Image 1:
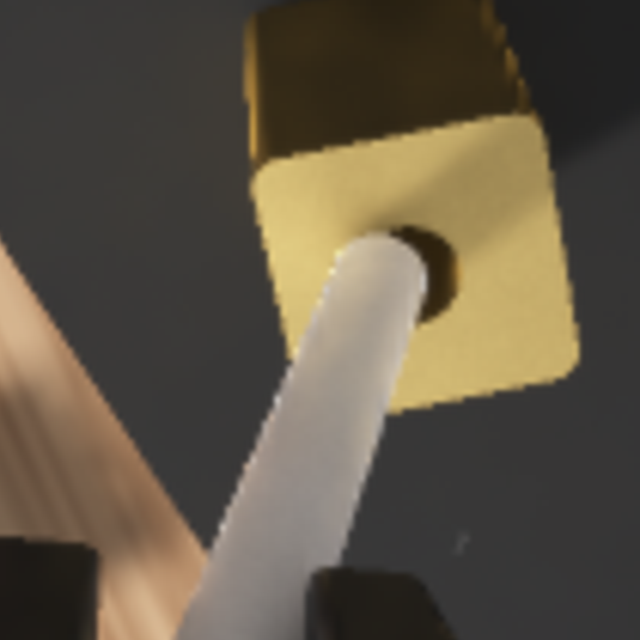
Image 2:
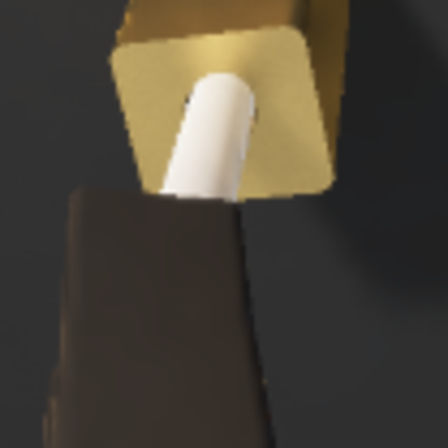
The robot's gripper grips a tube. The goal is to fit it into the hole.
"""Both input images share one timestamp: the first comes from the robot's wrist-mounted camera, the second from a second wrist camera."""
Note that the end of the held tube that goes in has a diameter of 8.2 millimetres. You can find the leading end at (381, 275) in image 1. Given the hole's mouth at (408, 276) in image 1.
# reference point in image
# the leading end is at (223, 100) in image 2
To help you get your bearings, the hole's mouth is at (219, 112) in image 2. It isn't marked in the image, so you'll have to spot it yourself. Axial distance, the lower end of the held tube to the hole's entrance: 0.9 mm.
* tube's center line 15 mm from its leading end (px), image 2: (212, 145)
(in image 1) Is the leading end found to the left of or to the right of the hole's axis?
left
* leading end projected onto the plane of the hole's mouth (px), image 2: (224, 97)
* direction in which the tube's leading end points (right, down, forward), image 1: [0.09, -0.43, 0.90]
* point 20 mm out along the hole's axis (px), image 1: (427, 374)
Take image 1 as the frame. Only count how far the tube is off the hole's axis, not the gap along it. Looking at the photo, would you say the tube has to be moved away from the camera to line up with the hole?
Yes
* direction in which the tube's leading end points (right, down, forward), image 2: [0.13, -0.27, 0.95]
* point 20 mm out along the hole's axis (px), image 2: (199, 204)
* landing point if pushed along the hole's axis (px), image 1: (380, 271)
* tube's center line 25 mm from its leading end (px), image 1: (337, 391)
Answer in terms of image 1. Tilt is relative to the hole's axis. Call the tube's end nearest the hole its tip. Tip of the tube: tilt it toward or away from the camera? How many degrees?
Toward, 3.5°
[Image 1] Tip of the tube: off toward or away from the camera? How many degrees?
Away, 3.5°
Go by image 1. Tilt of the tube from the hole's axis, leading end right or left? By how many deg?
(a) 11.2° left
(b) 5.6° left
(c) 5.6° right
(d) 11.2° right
d
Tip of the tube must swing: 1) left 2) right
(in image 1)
1
